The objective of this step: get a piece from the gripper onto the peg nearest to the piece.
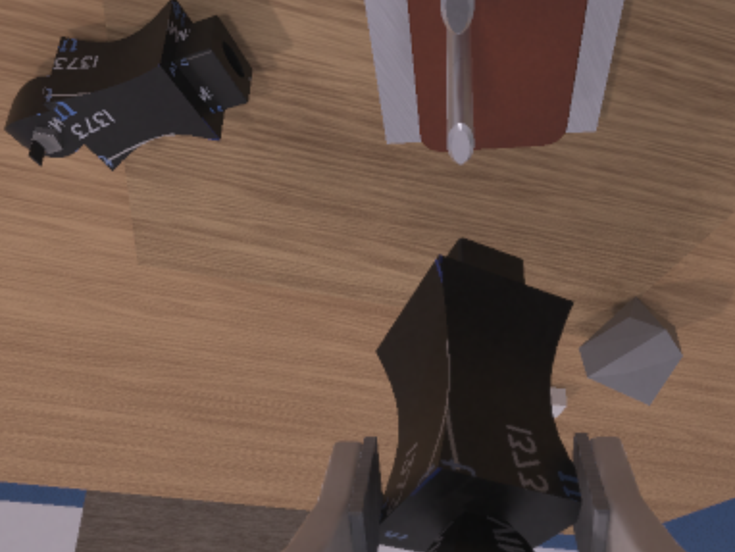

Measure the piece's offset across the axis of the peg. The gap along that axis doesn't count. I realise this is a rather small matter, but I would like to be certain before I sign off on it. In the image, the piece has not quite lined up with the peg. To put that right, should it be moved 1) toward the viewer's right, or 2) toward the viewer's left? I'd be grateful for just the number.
2
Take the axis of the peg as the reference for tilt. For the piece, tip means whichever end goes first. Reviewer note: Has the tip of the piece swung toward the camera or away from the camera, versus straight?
The tip has swung 11° away from the camera.
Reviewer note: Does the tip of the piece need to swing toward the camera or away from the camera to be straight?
The tip needs to swing 11° toward the camera.
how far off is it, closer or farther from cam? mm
farther, 4 mm
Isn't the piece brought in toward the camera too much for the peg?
No
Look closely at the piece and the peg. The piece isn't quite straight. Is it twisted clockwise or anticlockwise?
clockwise
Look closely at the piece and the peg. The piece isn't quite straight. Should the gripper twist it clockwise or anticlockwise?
anticlockwise
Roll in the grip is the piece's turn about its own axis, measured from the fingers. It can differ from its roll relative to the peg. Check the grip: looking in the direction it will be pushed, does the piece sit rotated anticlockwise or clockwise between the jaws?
It sits rotated clockwise between the jaws.
